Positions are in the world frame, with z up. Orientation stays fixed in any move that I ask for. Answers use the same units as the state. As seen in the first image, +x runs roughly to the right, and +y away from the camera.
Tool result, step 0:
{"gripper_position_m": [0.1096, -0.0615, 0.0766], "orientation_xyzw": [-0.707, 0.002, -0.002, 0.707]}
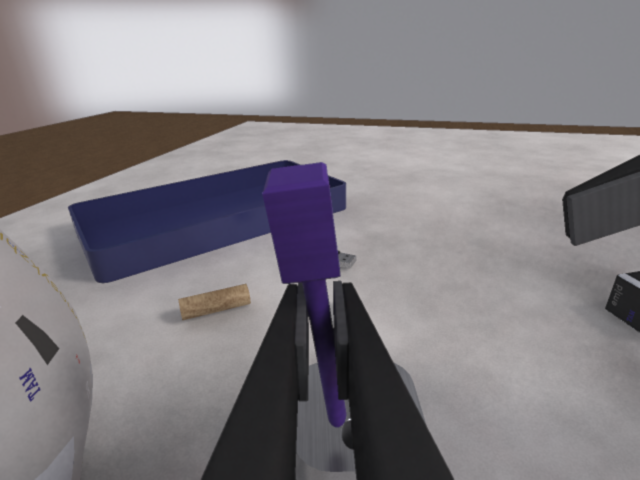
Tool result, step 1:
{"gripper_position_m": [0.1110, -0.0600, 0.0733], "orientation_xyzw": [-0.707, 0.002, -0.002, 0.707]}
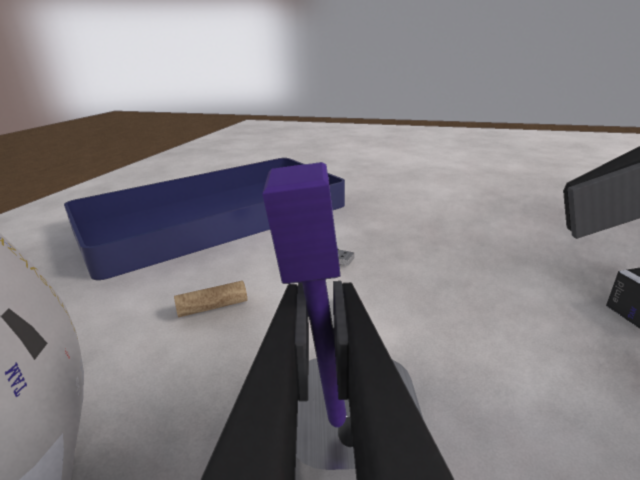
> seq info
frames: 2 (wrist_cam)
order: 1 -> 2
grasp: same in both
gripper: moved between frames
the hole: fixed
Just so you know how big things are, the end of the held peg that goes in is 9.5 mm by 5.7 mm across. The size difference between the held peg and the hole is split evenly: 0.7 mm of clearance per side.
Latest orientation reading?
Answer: [-0.707, 0.002, -0.002, 0.707]
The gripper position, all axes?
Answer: [0.1110, -0.0600, 0.0733]
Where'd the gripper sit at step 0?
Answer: [0.1096, -0.0615, 0.0766]
